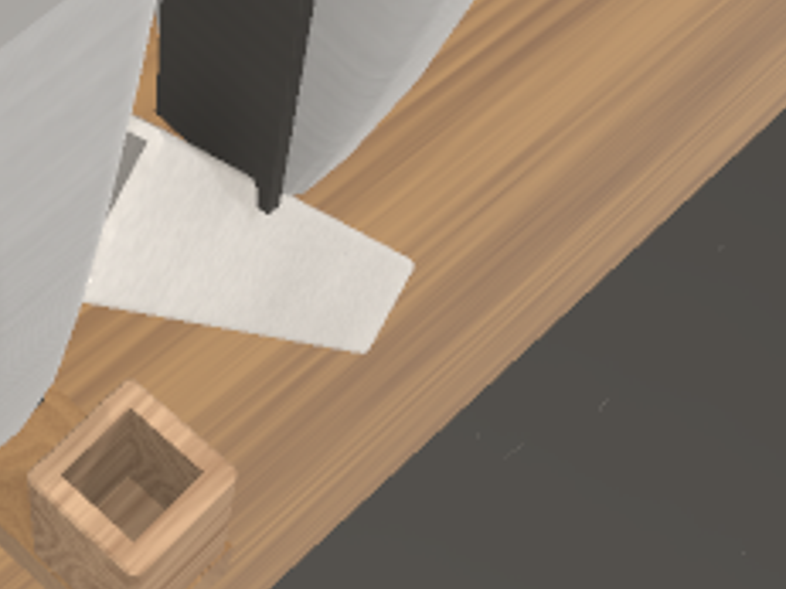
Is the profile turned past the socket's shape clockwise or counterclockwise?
counterclockwise
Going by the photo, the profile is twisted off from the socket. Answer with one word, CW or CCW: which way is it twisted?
CCW
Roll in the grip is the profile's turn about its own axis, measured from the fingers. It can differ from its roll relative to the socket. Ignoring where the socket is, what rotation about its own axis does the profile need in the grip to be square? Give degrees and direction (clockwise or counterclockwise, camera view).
15.4° clockwise
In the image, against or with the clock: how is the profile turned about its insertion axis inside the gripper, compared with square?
against the clock
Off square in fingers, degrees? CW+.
-15.4°
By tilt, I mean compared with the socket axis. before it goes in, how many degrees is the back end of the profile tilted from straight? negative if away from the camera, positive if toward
+25.3°
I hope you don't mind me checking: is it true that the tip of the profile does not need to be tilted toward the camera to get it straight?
No
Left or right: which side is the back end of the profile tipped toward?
Left
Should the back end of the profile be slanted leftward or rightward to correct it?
It should be slanted rightward.
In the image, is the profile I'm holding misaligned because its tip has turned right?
Yes
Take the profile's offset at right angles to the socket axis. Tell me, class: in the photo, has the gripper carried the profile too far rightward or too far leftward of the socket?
It has carried it too far rightward.
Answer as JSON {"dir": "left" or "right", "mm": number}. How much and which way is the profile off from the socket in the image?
{"dir": "right", "mm": 17.8}
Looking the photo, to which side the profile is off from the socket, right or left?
Right
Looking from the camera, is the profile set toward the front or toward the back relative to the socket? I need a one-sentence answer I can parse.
It is set toward the back.
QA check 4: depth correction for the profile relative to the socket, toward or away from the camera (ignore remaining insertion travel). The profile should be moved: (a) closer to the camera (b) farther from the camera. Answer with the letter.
a
